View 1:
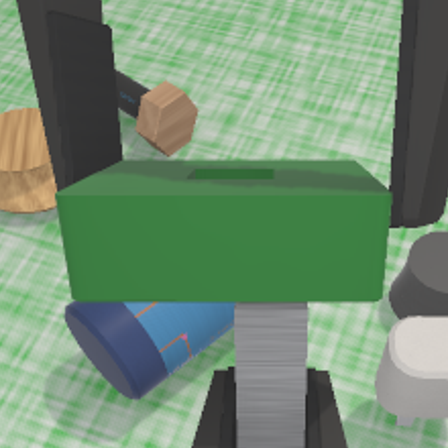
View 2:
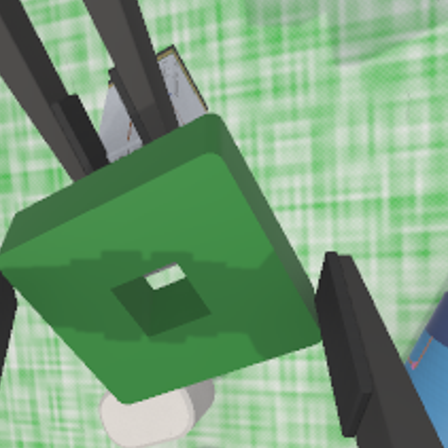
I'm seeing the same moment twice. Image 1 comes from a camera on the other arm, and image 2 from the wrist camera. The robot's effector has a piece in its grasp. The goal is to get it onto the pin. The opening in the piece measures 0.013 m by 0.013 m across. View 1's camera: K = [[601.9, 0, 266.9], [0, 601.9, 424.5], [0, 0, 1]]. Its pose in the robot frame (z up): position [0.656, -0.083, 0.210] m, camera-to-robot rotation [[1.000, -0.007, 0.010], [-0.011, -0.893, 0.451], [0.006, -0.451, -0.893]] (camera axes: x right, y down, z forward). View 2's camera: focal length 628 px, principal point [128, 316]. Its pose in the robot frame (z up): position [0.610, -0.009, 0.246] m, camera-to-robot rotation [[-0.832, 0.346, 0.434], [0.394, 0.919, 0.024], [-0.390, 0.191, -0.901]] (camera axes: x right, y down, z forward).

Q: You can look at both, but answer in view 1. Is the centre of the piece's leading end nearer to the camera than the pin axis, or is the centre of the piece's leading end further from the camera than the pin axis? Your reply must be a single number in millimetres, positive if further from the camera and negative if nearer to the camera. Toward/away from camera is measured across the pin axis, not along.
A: -2
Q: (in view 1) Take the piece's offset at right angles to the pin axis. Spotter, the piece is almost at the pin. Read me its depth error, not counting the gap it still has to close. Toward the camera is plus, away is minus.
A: +2 mm
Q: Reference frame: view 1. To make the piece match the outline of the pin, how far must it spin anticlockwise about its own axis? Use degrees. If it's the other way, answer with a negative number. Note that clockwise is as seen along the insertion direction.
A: -0.9
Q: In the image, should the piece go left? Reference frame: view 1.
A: No
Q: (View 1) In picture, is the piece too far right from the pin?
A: No
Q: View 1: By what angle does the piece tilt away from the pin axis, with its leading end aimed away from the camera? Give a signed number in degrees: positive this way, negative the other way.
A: 3.3
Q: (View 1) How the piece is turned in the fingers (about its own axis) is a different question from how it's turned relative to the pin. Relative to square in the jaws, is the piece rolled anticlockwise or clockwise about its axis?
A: anticlockwise
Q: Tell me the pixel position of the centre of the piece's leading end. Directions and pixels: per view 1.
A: [234, 262]
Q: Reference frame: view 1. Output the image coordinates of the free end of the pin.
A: [271, 295]
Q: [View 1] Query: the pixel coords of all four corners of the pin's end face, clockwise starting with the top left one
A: [242, 288], [301, 288], [303, 303], [238, 303]
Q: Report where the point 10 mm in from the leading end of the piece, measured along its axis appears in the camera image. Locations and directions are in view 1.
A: [232, 199]
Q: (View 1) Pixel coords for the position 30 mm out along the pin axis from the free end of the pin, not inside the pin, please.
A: [271, 99]
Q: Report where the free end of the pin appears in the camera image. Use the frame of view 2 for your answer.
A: [145, 253]
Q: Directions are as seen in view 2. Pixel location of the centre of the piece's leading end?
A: [165, 254]
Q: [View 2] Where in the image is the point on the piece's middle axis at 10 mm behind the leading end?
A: [162, 288]
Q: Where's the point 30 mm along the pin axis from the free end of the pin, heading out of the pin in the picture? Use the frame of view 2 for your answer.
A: [136, 366]
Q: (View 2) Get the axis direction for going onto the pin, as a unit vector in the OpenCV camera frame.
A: [0.07, -0.71, 0.70]
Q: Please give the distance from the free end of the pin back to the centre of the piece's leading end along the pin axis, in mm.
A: 6
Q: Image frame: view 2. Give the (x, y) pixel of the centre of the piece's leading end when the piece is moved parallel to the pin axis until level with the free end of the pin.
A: [166, 235]
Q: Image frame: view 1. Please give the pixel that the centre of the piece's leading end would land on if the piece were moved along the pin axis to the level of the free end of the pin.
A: [235, 298]
